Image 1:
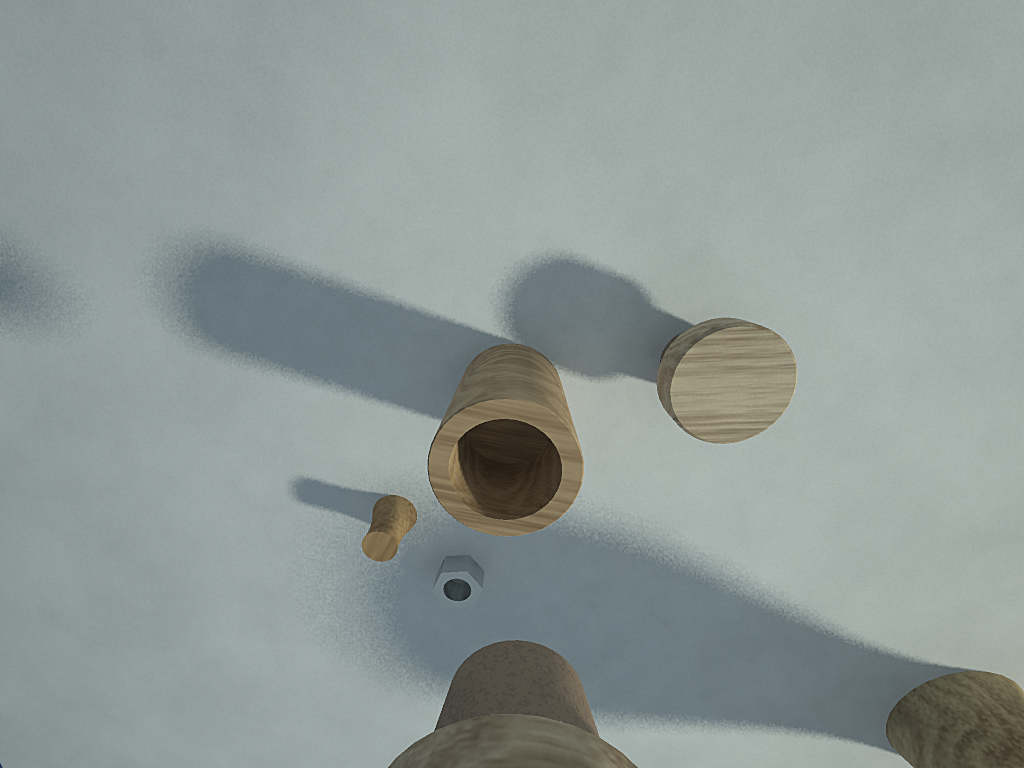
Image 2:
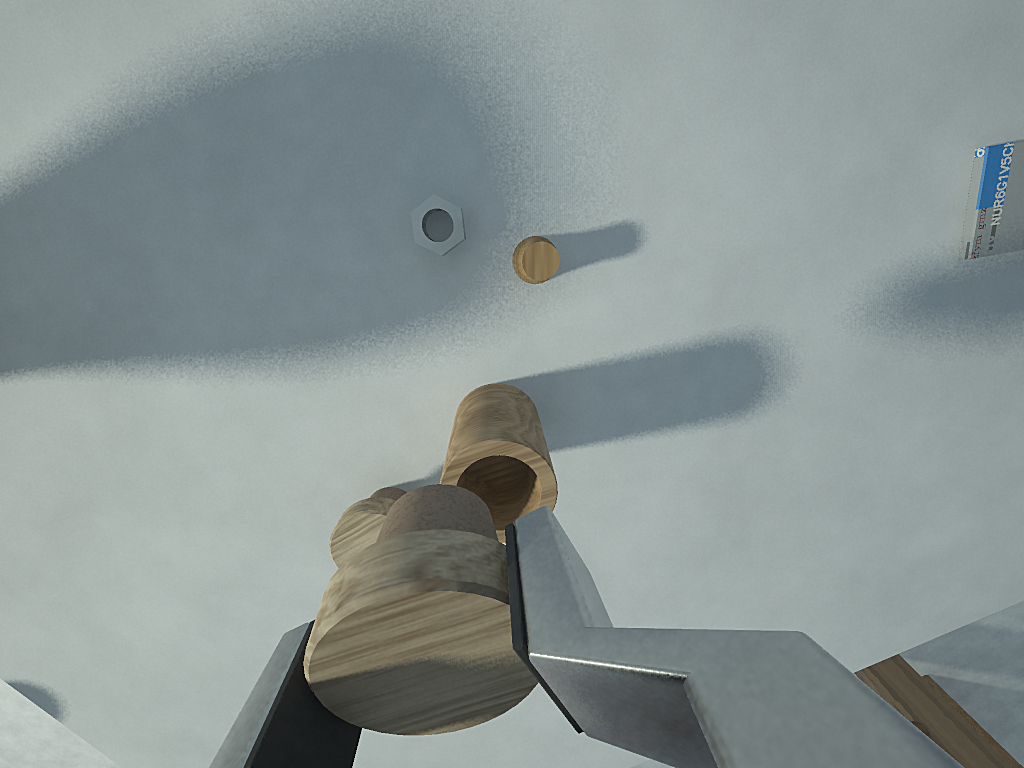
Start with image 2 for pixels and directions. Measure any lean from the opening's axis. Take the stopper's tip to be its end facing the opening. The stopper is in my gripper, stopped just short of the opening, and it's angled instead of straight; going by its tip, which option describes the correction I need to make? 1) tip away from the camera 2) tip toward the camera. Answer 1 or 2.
1

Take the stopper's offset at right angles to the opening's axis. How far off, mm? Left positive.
15.3 mm

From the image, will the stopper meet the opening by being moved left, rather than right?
No

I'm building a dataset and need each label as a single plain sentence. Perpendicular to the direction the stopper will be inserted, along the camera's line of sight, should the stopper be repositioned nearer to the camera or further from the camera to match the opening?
It should be repositioned further from the camera.

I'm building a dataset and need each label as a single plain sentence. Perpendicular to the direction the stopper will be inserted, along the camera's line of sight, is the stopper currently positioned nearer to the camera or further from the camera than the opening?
It is positioned nearer to the camera.

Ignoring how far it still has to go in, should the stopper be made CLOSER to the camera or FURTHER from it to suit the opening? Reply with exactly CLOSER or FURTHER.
FURTHER

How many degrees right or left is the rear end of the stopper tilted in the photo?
5° right.

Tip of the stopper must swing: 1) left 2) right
2

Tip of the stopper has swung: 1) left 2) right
1
